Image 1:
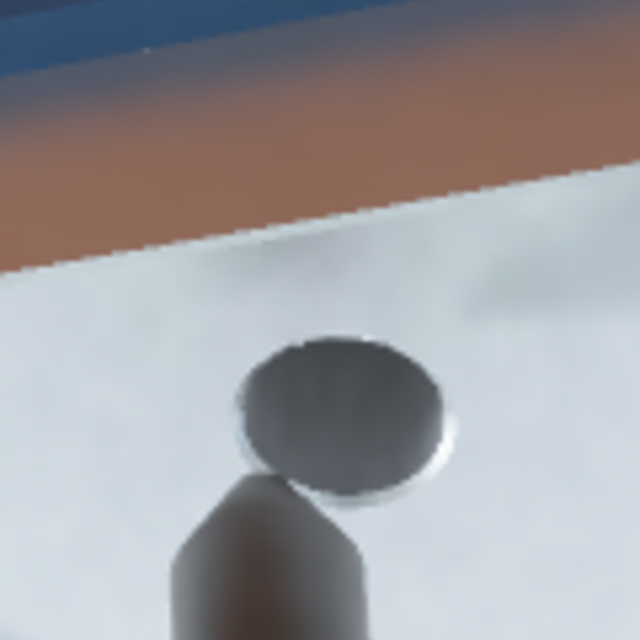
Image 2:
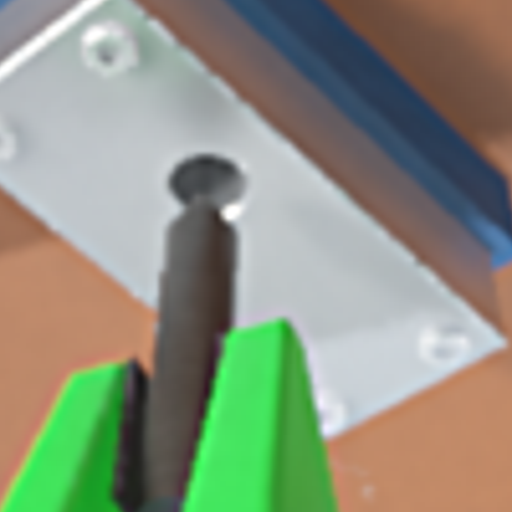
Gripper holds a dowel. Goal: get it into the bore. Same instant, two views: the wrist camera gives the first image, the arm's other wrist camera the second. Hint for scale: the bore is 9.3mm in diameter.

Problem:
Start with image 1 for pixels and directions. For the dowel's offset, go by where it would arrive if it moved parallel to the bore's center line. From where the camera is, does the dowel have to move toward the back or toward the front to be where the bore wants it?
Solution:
back
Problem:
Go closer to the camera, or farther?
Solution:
Farther.
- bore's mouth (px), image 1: [343, 423]
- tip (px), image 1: [261, 492]
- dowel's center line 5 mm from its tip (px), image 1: [266, 577]
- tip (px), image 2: [204, 202]
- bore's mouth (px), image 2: [207, 187]
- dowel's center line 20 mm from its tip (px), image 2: [193, 354]
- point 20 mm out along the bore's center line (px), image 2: [198, 315]
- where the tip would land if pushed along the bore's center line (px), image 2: [207, 162]
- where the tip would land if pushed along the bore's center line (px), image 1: [270, 392]
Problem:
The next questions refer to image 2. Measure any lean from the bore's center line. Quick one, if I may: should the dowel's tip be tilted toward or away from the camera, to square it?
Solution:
Away
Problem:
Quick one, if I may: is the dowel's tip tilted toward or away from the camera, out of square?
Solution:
Toward
